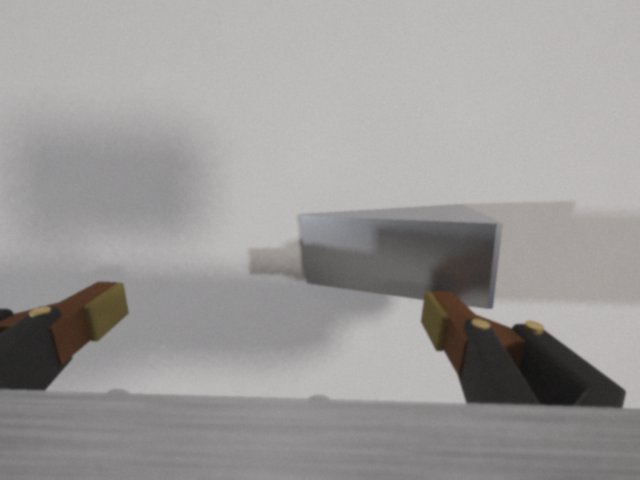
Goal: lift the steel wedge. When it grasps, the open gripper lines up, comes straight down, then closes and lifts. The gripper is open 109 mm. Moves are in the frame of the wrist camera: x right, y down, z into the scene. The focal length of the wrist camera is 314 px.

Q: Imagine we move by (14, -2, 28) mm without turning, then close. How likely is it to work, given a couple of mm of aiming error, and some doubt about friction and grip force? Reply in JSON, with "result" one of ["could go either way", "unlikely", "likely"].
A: {"result": "unlikely"}
